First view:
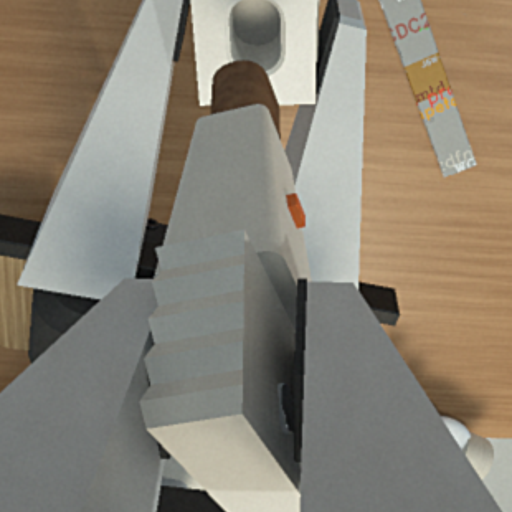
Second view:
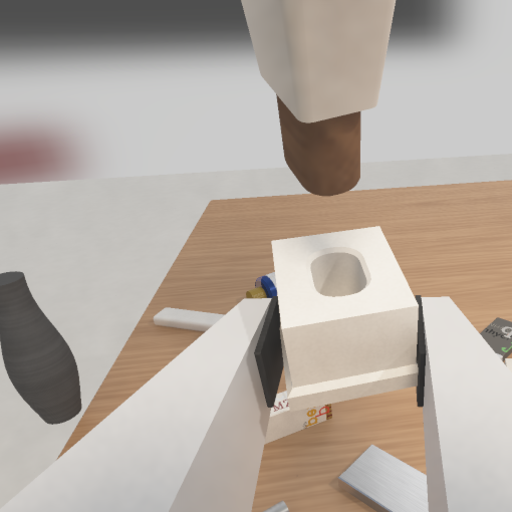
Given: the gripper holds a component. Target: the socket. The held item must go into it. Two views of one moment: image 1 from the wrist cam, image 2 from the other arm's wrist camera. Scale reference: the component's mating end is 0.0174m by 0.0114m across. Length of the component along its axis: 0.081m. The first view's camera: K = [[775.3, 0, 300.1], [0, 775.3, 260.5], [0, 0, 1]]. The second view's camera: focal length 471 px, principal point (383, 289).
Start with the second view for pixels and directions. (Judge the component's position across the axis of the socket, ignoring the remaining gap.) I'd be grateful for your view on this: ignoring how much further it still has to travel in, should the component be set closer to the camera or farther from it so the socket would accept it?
farther
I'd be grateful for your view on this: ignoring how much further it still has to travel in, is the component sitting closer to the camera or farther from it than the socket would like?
closer
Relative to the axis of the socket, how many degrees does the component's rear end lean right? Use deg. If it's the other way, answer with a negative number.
1.8
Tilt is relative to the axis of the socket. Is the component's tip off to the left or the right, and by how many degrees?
The left, 1.8°
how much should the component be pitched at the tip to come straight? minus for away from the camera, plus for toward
+12.0°
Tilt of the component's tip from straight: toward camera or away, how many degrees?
Away, 12.0°
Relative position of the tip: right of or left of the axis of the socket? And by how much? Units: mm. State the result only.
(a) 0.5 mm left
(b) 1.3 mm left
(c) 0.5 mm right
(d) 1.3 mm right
b
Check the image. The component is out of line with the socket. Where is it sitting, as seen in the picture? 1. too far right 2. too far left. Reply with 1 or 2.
2
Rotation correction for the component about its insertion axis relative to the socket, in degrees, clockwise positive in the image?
+15.6
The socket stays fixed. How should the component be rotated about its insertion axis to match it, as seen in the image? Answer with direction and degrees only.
clockwise 15.6 degrees
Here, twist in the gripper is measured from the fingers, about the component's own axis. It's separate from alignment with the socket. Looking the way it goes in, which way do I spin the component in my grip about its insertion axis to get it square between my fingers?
Clockwise
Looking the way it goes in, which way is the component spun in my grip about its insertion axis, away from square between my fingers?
Counterclockwise
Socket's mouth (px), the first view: (255, 38)
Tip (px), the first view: (246, 93)
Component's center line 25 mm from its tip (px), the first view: (245, 182)
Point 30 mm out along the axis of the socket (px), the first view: (252, 101)
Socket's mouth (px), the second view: (337, 270)
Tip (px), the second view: (322, 169)
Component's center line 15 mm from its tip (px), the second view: (317, 93)
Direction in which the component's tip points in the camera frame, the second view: [-0.05, 0.66, 0.75]
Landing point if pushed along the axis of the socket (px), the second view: (332, 273)
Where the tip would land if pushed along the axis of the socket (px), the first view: (249, 42)
